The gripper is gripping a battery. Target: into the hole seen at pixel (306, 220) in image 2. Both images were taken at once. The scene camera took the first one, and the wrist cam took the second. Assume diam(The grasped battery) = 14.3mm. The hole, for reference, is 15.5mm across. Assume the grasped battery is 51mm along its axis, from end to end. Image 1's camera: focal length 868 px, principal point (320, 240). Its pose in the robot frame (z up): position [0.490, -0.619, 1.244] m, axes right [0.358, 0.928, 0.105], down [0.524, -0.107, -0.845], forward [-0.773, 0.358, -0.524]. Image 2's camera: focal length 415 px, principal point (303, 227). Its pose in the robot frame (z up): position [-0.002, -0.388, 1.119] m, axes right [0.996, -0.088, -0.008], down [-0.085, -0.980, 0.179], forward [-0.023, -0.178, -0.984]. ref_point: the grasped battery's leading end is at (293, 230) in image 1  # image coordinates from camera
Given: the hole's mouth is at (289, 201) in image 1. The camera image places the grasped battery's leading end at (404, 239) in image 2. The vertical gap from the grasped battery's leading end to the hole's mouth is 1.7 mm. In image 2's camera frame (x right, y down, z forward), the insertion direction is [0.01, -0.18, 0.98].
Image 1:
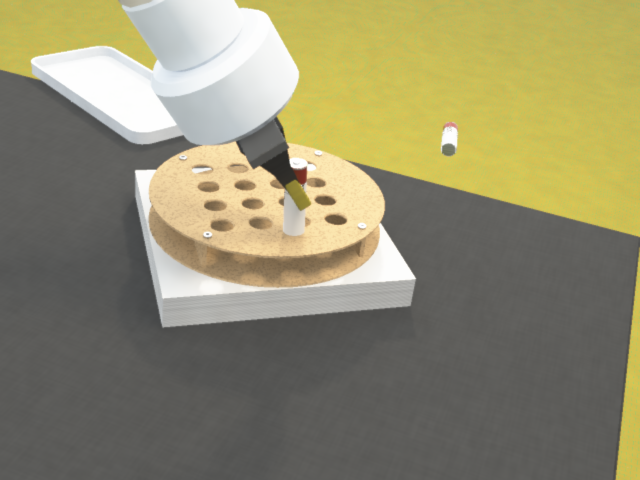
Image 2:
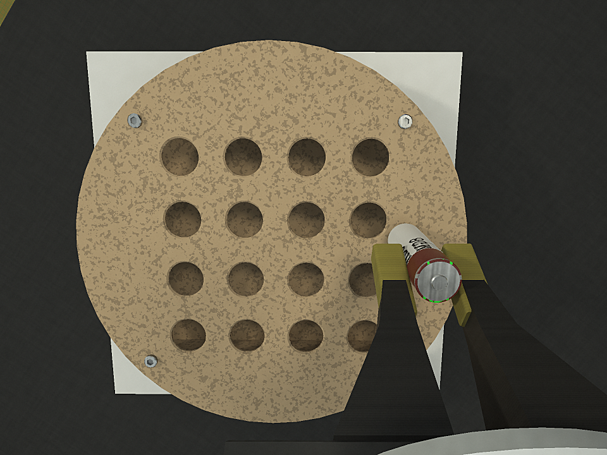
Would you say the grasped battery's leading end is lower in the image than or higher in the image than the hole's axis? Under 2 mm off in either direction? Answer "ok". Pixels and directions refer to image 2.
Lower
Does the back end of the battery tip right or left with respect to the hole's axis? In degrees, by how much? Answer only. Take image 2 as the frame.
1° left
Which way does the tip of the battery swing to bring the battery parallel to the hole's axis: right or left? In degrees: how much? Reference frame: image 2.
1° left
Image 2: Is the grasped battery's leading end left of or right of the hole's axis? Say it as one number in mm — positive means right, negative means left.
42
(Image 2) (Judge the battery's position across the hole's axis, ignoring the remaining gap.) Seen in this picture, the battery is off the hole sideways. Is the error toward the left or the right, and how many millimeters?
Toward the right, 42 mm
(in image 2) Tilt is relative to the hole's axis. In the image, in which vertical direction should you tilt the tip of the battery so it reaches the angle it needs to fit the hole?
Down
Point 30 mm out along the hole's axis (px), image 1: (293, 163)
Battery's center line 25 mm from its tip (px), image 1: (295, 197)
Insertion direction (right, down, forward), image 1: [-0.10, 0.85, 0.52]
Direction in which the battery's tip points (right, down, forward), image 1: [-0.05, 0.85, 0.52]
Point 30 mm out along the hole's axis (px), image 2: (306, 234)
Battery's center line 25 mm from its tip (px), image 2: (418, 257)
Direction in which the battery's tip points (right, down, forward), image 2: [0.03, -0.23, 0.97]
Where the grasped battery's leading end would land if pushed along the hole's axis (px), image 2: (403, 238)
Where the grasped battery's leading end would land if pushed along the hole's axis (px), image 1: (293, 233)
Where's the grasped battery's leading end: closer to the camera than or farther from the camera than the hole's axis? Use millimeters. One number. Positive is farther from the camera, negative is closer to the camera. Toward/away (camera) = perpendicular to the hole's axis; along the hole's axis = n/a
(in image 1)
-42
